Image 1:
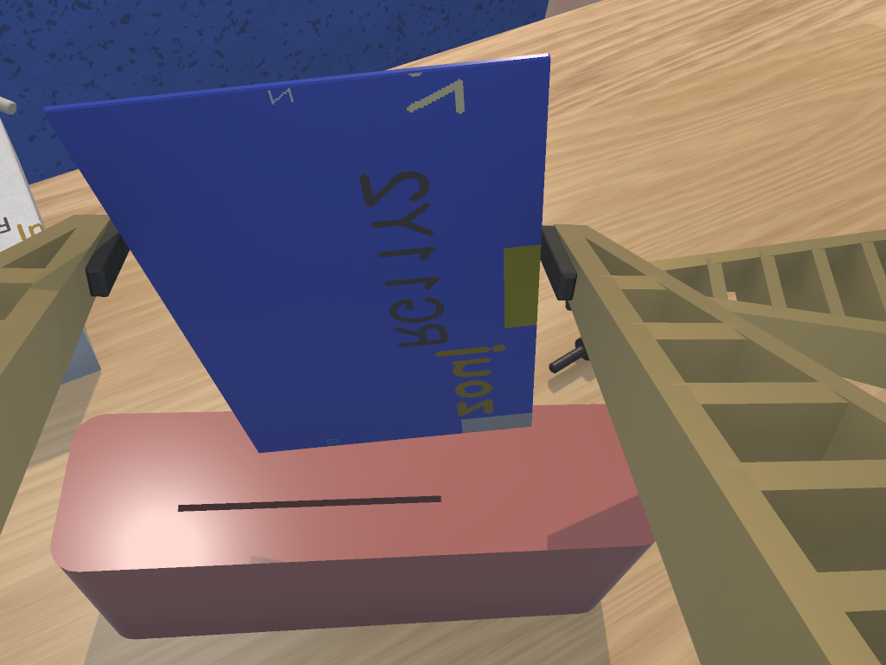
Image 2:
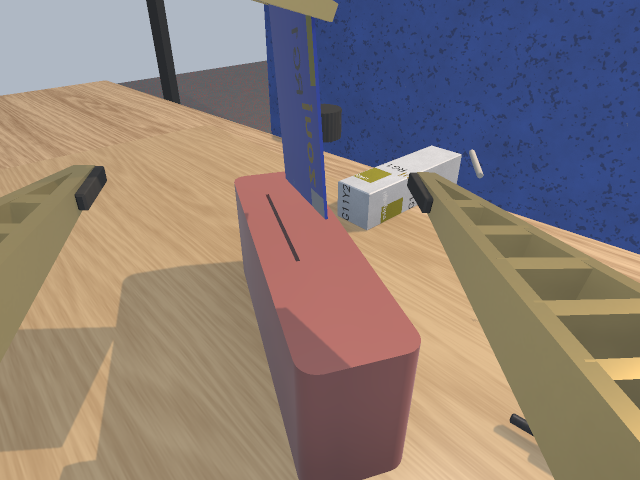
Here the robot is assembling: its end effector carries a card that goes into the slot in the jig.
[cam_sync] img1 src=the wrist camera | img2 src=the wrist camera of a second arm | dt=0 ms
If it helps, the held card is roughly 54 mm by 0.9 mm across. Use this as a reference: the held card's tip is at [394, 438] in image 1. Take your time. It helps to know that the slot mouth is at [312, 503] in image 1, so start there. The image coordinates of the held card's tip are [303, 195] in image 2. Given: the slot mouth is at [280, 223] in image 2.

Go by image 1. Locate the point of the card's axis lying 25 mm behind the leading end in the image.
[376, 374]
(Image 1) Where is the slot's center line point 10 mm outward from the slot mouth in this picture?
[311, 483]
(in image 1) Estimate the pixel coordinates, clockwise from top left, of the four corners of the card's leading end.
[266, 448], [523, 423], [524, 427], [266, 452]
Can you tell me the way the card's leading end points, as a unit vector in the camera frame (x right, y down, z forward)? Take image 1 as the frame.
[0.07, 0.55, 0.83]
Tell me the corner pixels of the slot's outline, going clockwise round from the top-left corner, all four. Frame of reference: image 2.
[265, 195], [269, 194], [299, 259], [295, 260]
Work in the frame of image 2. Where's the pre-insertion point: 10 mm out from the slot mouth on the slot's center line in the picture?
[279, 200]
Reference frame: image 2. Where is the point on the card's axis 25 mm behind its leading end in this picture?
[296, 120]
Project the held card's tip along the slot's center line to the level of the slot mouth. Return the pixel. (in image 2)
[304, 242]
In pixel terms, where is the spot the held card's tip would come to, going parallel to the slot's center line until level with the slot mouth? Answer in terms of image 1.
[389, 478]
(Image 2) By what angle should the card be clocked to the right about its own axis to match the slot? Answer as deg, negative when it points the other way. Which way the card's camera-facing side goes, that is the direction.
1
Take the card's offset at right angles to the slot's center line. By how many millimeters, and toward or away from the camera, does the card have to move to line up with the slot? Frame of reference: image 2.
15 mm away from the camera.
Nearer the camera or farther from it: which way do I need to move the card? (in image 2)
Farther from it.
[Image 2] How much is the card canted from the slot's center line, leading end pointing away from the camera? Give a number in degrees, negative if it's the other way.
-10
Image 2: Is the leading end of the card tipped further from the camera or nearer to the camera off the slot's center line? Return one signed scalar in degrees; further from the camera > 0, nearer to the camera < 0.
-10
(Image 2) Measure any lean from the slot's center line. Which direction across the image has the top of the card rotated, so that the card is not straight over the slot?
Left
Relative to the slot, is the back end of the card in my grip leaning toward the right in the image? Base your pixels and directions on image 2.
No
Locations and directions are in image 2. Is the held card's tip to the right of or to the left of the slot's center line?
right
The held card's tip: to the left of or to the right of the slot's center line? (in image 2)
right
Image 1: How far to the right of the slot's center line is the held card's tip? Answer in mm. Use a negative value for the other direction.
16
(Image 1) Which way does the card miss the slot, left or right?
right
